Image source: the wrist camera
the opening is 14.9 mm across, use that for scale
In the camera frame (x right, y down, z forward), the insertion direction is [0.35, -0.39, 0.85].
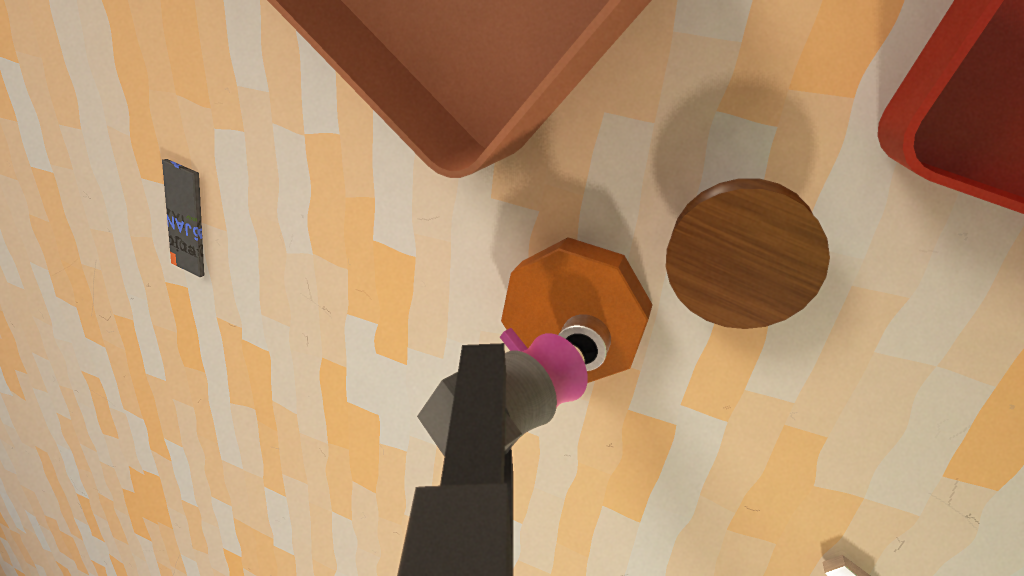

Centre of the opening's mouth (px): (580, 349)
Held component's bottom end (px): (571, 358)
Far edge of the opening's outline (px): (573, 362)
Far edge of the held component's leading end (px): (567, 369)
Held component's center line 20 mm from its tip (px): (540, 378)
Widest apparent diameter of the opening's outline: 36 px
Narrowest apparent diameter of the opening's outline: 30 px
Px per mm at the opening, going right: 2.4
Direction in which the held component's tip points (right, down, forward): [0.67, -0.27, 0.69]
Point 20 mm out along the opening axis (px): (567, 375)
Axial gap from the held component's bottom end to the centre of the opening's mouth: 7.8 mm
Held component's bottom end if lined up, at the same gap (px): (575, 358)
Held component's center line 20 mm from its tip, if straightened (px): (558, 386)
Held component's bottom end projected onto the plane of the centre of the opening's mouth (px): (576, 348)

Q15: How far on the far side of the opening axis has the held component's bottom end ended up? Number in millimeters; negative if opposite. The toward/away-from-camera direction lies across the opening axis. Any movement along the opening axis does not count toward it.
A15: 0.7

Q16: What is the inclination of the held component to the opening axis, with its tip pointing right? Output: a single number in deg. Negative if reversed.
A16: 21
